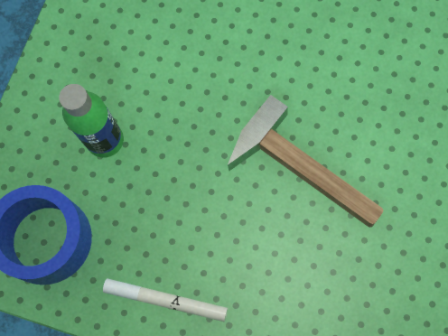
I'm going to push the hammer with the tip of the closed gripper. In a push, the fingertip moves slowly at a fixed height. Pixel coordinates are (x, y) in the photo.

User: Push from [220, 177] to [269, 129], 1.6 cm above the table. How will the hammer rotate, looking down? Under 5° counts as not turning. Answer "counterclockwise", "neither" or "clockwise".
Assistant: neither
